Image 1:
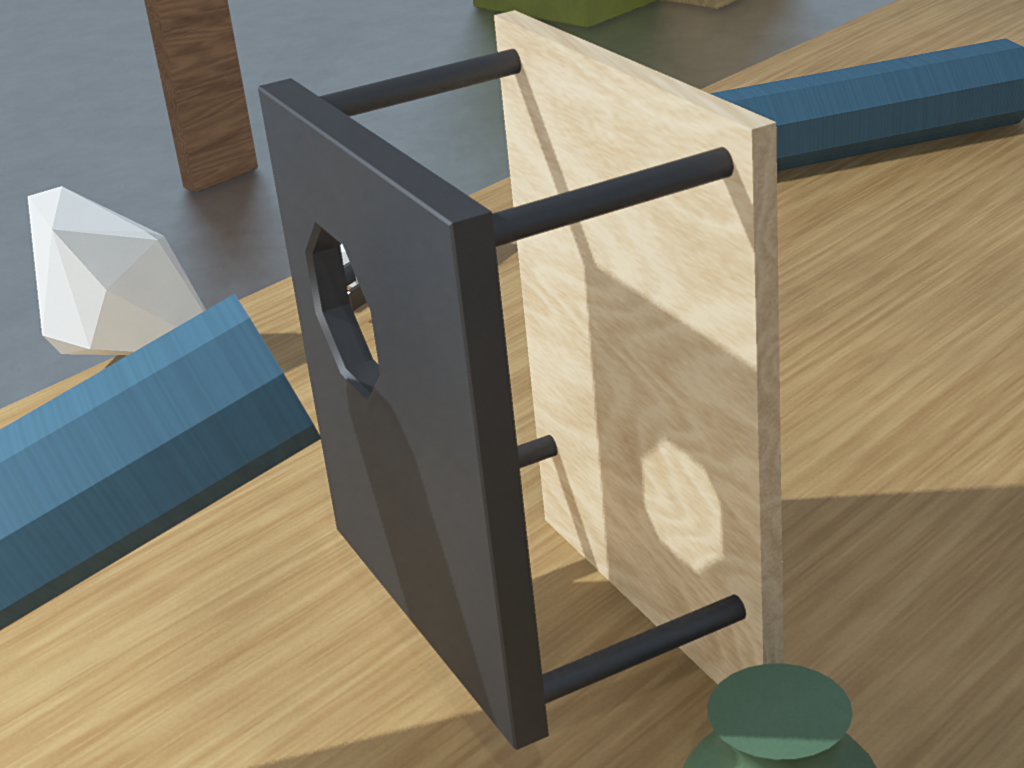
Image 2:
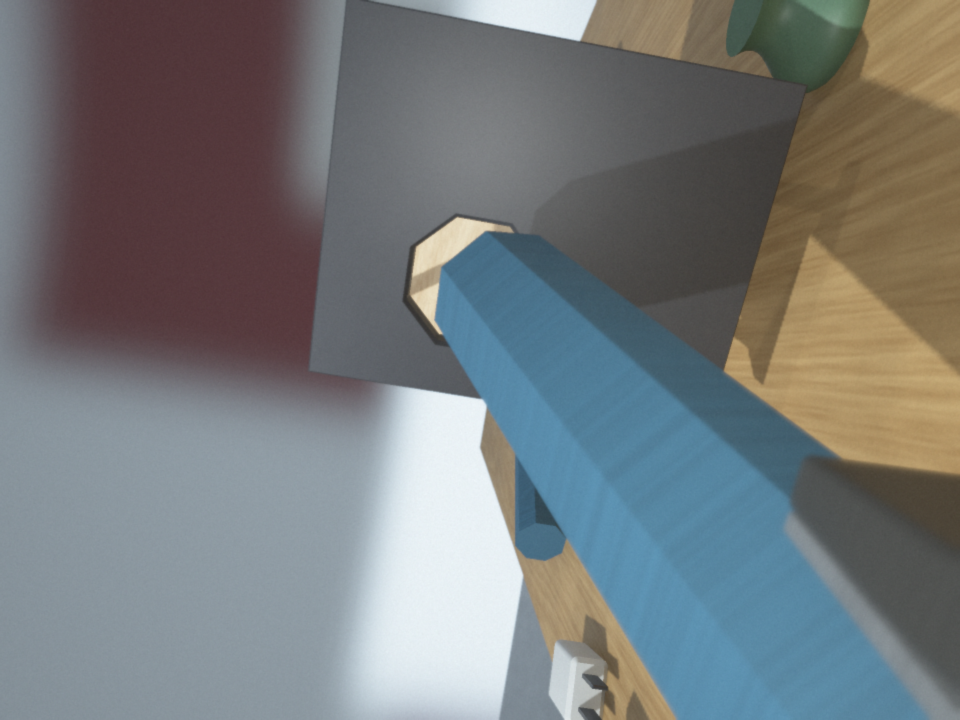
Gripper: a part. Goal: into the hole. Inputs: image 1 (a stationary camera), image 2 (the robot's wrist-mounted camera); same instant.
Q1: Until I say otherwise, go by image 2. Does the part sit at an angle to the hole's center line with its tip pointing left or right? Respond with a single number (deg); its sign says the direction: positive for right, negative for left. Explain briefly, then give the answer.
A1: Tip at (501, 297)
50 mm back along its center line: (602, 408)
If it were straight, that would be at (509, 370)
The difference has a component of 95.8 px right
At about 6.77 px/mm, that's 95.8 / 6.77 = 14.2 mm
Its back end leans asin(14.2 / 50) = 16° that way, so its tip points left
Answer: -16

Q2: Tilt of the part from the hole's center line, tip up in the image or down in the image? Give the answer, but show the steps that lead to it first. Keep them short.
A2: Tip at (501, 297)
50 mm back along its center line: (602, 408)
If it were straight, that would be at (509, 370)
The difference has a component of 44.0 px down in the image
At about 6.38 px/mm, that's 44.0 / 6.38 = 6.9 mm
Its back end leans asin(6.9 / 50) = 8° that way, so its tip points up in the image
Answer: up
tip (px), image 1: (278, 366)
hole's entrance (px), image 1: (341, 311)
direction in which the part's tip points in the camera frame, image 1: [0.85, -0.51, 0.13]
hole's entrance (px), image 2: (472, 285)
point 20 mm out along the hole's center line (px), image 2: (471, 304)
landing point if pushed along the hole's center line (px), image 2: (500, 284)
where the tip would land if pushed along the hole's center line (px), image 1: (349, 344)

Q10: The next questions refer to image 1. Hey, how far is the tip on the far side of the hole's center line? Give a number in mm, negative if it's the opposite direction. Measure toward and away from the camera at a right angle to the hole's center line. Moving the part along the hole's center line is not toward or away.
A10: 1.7

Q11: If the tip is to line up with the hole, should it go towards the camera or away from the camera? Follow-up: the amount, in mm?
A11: 1.7 mm towards
